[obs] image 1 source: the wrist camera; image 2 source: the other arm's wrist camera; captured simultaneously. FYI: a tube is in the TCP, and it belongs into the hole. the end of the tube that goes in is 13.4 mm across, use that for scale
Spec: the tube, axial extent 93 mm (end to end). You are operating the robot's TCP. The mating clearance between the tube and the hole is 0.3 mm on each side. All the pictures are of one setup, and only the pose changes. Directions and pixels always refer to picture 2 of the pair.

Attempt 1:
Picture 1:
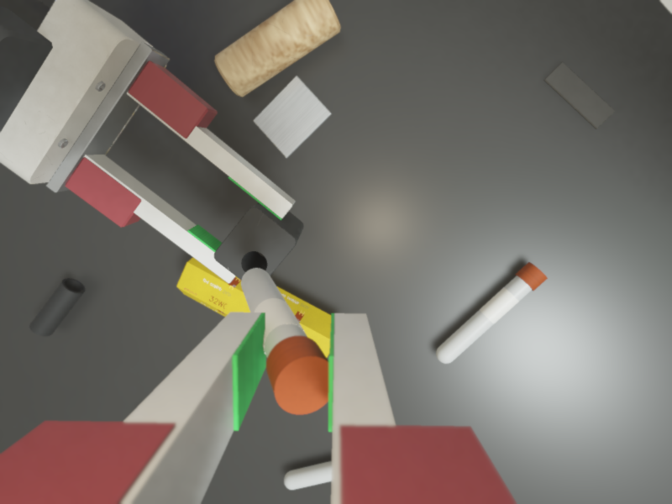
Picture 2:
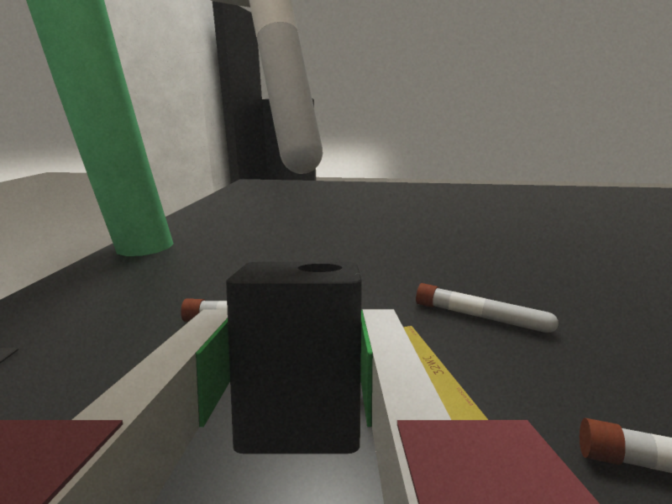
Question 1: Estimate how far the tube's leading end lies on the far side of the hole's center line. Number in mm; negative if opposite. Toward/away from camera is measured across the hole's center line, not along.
+4.2

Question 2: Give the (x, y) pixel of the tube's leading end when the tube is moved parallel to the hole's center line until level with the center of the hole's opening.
(306, 265)

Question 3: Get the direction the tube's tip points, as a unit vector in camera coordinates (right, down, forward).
[0.20, 0.97, -0.11]

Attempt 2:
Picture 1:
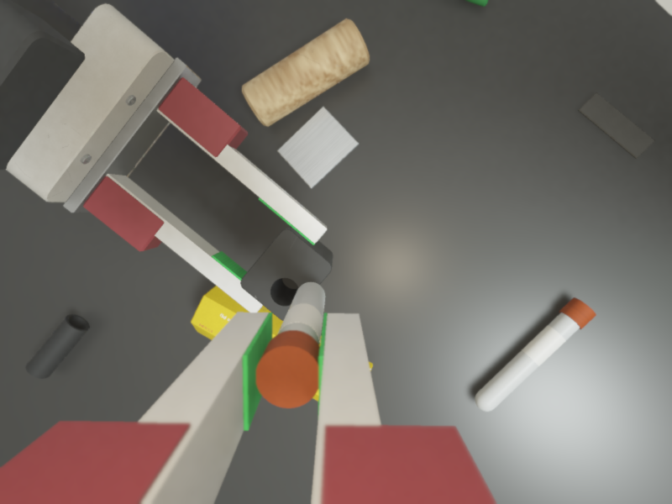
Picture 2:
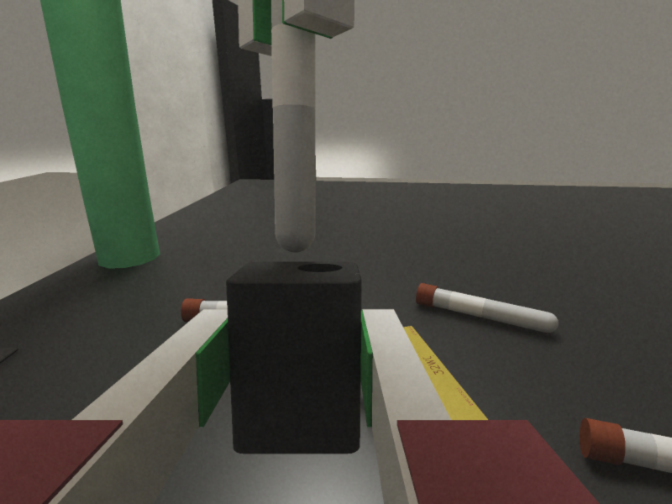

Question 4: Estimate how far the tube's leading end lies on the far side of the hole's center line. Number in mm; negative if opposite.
+10.5

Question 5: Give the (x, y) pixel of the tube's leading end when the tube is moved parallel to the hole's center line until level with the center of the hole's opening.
(295, 261)

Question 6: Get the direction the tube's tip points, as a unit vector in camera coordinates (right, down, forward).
[-0.01, 0.99, 0.15]

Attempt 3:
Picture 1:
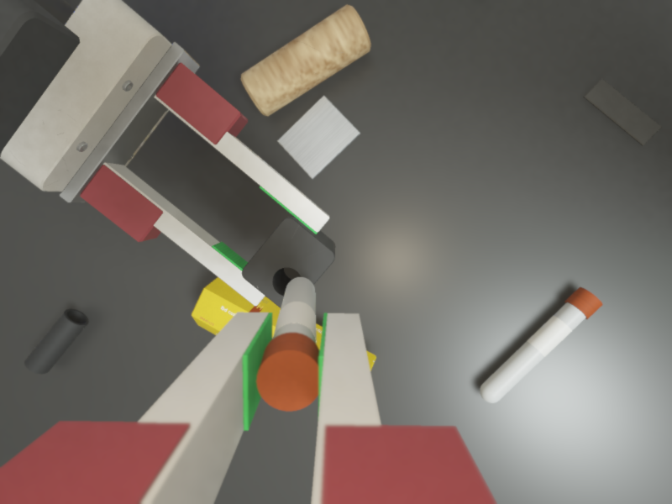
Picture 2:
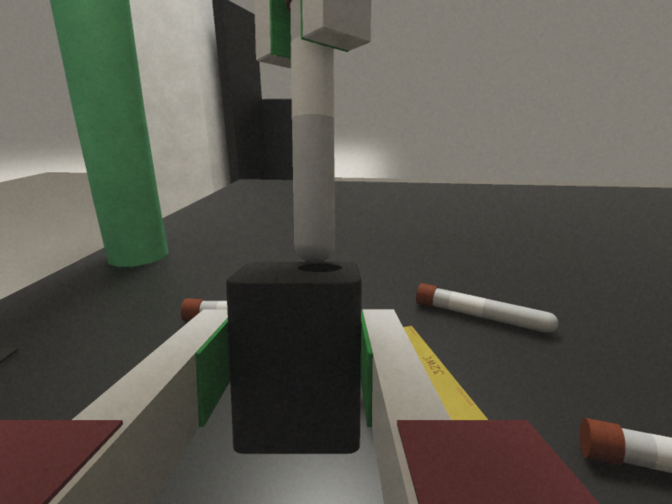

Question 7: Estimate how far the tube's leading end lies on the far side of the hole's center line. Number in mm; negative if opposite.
+6.9

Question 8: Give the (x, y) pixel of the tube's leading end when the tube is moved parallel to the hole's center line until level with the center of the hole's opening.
(314, 263)

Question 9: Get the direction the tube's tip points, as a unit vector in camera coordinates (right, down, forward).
[0.01, 1.00, 0.08]

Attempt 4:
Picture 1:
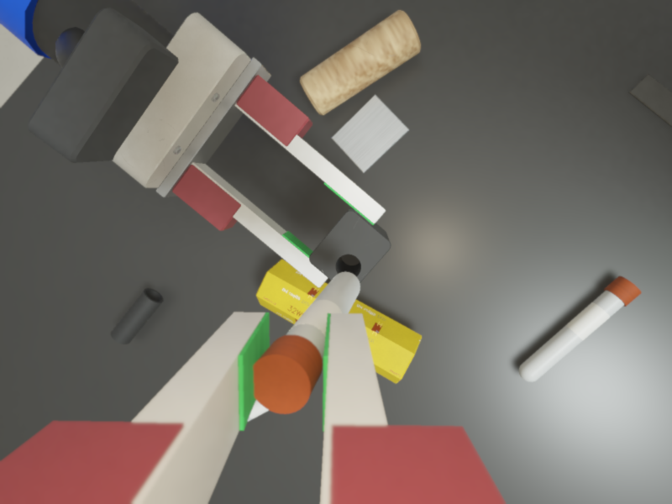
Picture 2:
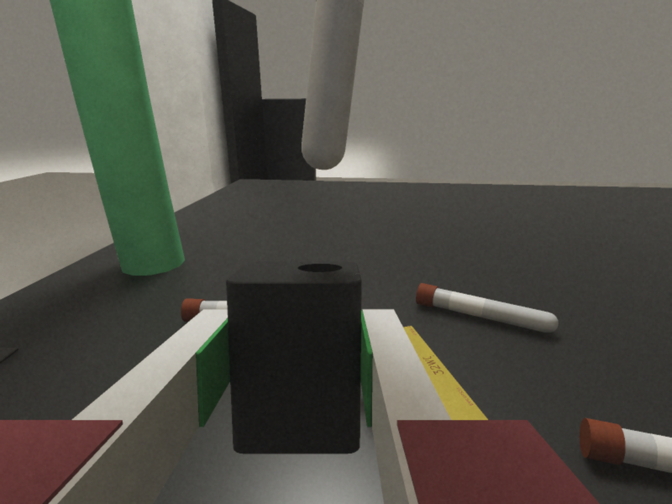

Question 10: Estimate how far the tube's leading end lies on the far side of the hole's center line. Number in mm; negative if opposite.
+2.2

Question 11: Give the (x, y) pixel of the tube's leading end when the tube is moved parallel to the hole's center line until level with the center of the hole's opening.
(321, 266)

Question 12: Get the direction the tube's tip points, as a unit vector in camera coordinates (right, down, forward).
[-0.12, 0.97, 0.22]

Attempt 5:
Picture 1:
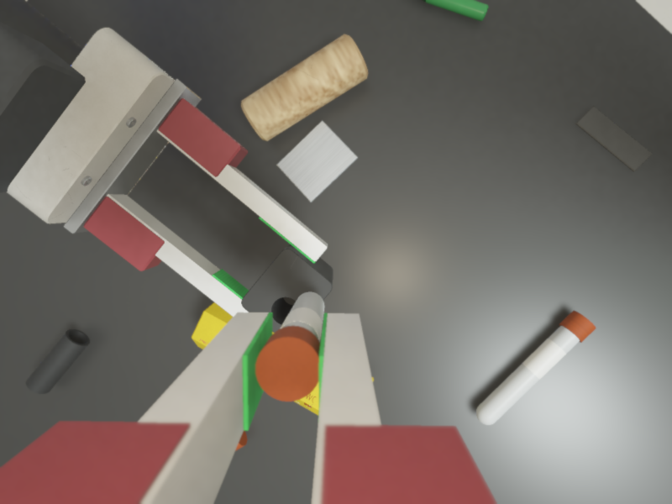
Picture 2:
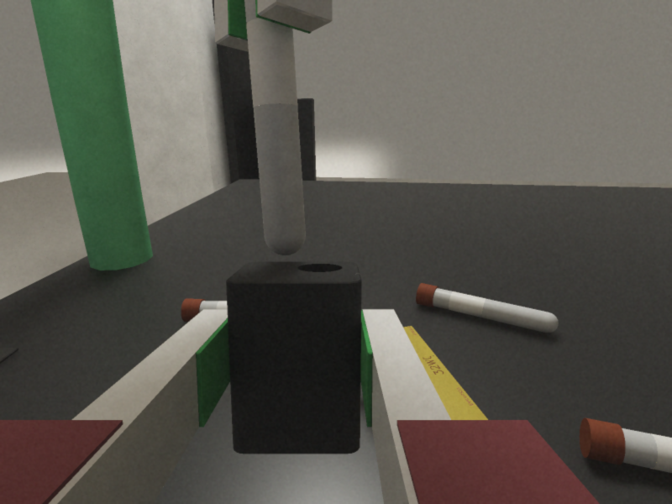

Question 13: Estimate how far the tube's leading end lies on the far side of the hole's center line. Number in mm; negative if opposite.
+7.6

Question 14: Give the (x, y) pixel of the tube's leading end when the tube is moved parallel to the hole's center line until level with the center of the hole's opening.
(286, 263)

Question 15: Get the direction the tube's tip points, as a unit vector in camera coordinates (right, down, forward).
[0.05, 0.98, 0.19]

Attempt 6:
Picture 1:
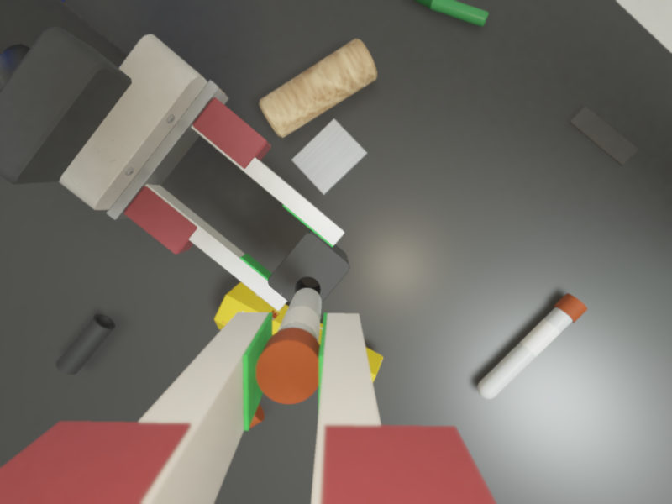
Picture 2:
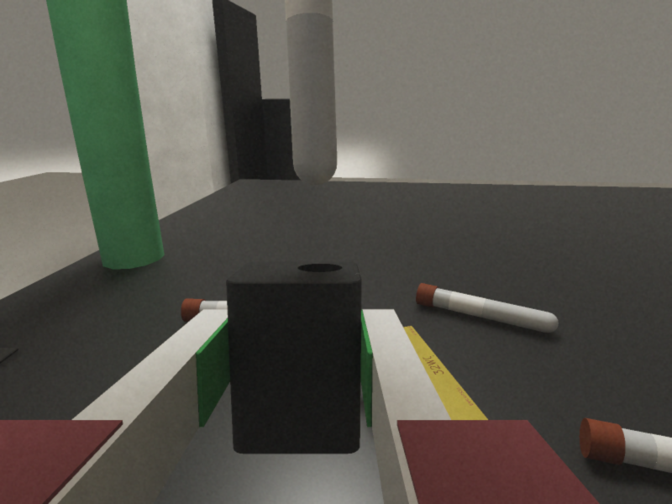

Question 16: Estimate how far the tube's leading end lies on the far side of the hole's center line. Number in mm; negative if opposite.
+1.3

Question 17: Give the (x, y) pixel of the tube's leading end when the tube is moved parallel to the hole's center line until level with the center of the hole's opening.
(316, 266)

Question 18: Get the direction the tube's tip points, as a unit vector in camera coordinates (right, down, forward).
[0.03, 0.99, 0.16]
